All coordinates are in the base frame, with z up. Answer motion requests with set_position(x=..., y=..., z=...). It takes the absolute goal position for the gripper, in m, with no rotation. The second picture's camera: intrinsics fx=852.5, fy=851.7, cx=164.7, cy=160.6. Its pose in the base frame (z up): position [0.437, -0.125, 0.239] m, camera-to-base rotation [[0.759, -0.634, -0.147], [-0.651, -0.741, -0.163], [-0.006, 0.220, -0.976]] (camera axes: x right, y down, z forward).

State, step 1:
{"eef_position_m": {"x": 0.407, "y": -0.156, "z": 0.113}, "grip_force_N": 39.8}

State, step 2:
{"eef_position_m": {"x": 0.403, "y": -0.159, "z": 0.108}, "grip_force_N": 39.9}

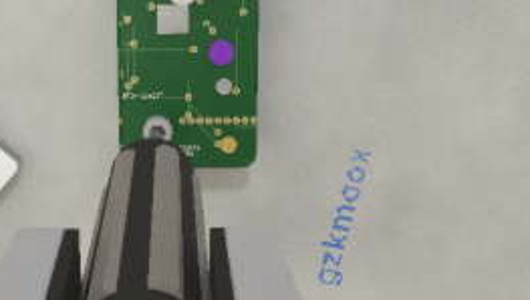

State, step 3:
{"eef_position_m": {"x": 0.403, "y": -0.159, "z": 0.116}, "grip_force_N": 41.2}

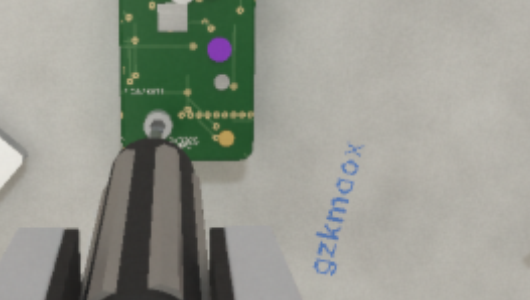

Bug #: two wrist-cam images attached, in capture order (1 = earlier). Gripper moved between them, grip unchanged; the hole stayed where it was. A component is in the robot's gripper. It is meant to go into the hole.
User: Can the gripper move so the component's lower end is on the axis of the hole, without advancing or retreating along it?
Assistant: set_position(x=0.404, y=-0.159, z=0.116)
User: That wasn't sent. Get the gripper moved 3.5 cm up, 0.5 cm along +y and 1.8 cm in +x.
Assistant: set_position(x=0.421, y=-0.154, z=0.151)
